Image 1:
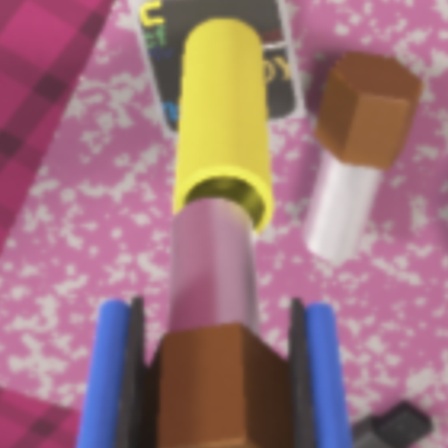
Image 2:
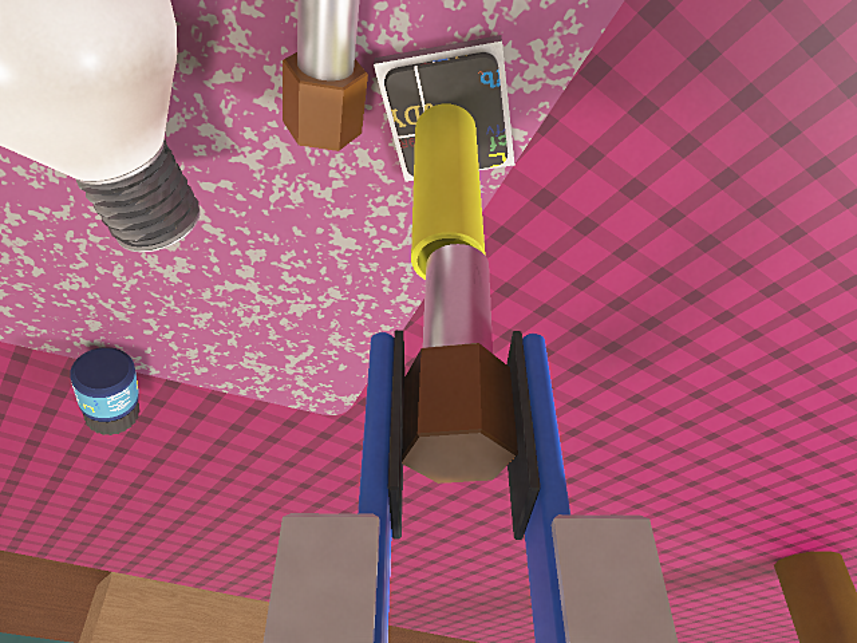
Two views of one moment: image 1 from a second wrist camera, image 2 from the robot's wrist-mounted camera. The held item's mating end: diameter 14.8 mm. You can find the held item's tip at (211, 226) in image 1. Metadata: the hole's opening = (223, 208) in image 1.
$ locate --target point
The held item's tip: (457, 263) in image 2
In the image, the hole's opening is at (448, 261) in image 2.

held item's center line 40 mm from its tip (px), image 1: (215, 423)
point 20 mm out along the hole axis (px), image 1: (223, 291)
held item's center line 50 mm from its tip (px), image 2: (457, 455)
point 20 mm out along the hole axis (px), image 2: (449, 325)
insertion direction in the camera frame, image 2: [0.00, -0.77, 0.64]
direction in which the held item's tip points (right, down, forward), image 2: [0.03, -0.77, 0.64]
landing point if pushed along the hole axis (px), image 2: (457, 255)
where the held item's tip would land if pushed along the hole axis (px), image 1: (212, 216)
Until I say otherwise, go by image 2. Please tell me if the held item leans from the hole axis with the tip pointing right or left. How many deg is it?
right, 1.3 degrees
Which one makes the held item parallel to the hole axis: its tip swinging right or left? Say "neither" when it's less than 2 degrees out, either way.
neither
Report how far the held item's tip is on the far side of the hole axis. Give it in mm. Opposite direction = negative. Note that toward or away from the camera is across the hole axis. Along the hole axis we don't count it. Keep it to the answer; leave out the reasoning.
-1.7
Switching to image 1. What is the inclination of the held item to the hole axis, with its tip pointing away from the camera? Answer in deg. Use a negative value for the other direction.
-0.1
